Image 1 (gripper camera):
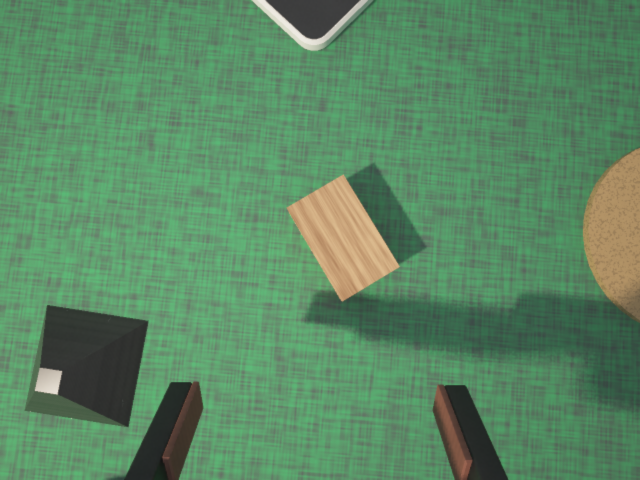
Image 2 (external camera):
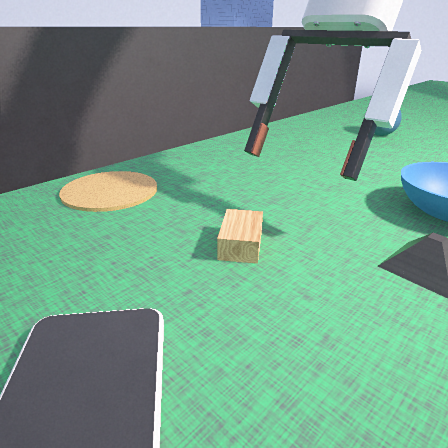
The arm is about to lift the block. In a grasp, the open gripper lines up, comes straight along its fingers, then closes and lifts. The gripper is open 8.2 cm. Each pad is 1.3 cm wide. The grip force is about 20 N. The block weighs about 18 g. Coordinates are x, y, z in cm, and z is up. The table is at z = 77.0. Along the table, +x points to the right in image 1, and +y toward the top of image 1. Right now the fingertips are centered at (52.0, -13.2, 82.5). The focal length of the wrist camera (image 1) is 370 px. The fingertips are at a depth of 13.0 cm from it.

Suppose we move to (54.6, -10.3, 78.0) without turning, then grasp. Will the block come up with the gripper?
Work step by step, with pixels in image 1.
Open fingertips: (287, 301) and (457, 303)
Their height above the table: 1.0 cm
Way in: clear.
The fingers overlap it by 0.8 cm from their tips.
They only catch its edge, so the first finger pushes it aside.
Answer: No.

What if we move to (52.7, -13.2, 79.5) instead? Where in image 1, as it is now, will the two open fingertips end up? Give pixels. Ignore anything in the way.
(239, 371) and (429, 373)

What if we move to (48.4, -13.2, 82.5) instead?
(100, 394) and (333, 396)

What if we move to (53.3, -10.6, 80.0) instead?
(252, 312) and (446, 314)
